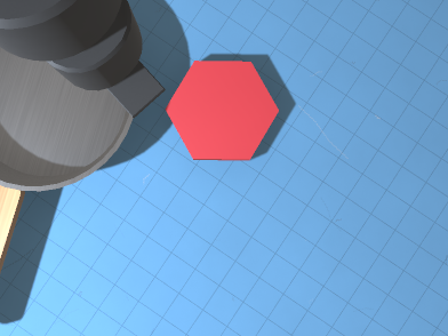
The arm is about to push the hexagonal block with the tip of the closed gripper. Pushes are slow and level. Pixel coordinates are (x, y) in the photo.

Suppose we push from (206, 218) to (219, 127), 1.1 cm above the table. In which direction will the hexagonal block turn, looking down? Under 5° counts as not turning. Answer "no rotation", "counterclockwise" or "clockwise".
no rotation
